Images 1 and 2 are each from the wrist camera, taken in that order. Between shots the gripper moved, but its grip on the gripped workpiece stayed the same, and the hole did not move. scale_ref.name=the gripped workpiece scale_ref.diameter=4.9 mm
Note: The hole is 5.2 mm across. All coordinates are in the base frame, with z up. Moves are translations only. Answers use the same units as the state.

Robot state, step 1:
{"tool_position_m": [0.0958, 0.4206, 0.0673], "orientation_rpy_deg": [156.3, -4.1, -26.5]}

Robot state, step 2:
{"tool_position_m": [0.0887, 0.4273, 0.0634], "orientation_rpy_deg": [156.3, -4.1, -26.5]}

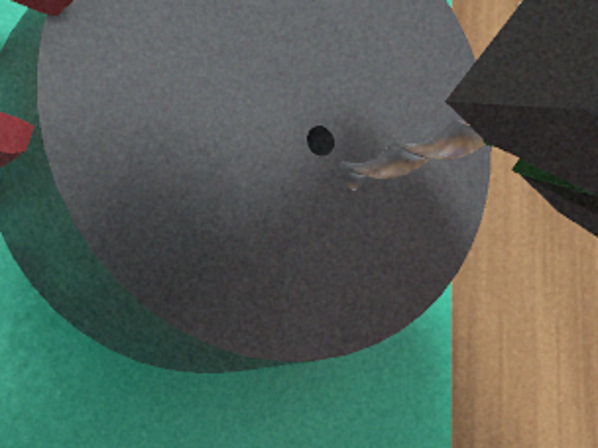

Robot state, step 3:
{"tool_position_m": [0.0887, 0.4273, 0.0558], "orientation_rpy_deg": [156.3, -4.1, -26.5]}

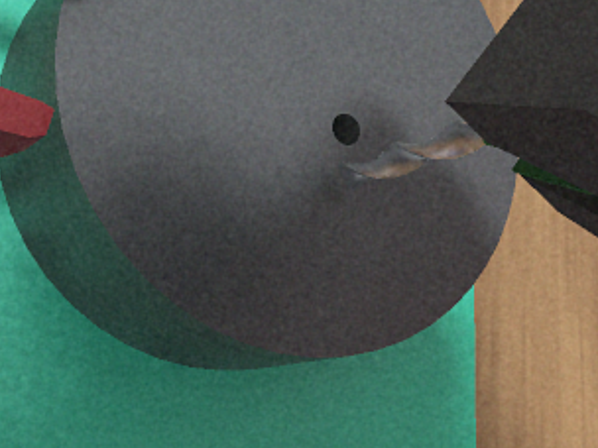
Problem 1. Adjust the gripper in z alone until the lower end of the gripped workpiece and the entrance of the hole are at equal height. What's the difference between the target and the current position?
[0.0000, 0.0000, -0.0027]
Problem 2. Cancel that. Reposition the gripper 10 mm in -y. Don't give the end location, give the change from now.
[0.0000, -0.0100, 0.0000]
